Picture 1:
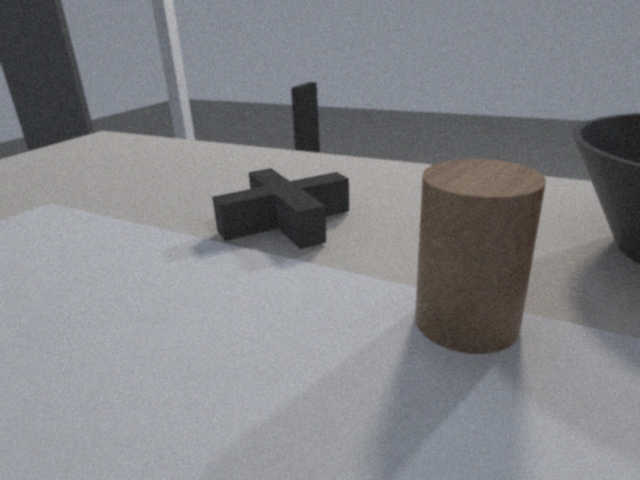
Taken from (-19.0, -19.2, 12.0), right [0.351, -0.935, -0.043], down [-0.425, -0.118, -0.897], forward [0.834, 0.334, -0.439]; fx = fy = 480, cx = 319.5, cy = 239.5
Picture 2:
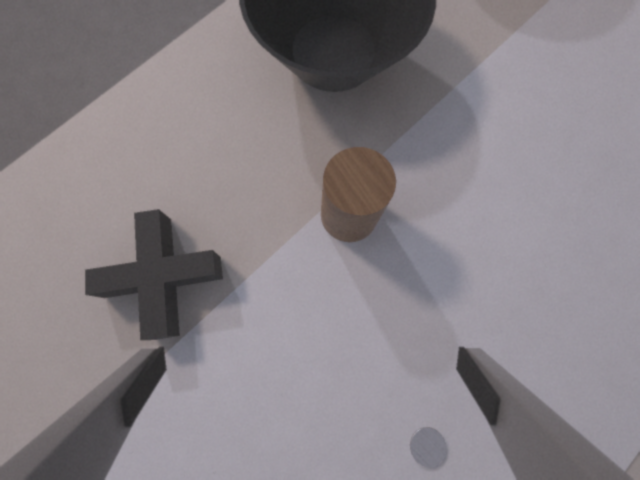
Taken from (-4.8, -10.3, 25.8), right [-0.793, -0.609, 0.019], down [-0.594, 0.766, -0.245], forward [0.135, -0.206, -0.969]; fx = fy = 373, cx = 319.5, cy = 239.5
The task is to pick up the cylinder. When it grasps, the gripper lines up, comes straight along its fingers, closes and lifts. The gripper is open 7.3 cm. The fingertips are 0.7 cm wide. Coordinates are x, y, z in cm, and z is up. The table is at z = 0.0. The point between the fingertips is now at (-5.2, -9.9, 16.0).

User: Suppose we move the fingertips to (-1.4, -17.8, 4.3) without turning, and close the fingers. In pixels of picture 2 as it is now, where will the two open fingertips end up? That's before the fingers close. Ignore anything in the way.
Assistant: (283, 199) and (402, 200)

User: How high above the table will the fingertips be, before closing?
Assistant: 4.3 cm

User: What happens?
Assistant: It's held firmly, and lifts cleanly.

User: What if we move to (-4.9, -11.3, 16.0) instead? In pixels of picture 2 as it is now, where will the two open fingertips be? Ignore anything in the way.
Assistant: (196, 303) and (476, 303)

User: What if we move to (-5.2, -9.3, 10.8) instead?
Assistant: (208, 361) and (398, 360)

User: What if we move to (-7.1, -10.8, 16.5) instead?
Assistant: (249, 377) and (554, 376)
